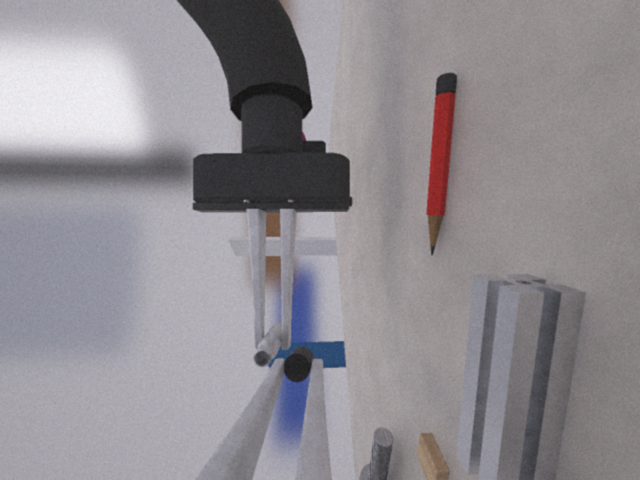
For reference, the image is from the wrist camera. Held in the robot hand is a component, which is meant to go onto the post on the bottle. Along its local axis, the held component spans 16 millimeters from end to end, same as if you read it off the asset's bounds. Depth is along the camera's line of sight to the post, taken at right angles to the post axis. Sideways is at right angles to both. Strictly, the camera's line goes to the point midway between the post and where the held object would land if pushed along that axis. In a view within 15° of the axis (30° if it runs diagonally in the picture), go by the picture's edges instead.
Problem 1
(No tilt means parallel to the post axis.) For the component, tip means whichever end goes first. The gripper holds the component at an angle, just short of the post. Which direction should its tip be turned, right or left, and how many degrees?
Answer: Left, 8 degrees
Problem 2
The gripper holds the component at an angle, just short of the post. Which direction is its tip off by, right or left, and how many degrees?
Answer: Right, 8 degrees
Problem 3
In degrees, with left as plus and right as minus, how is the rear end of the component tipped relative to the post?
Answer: +8°
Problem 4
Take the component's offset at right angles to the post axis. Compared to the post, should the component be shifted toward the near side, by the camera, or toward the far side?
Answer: Toward the far side, 13.7 mm.
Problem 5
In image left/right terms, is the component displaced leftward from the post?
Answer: No
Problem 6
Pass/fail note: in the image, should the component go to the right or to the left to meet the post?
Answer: To the left
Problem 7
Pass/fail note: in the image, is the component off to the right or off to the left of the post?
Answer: Off to the right
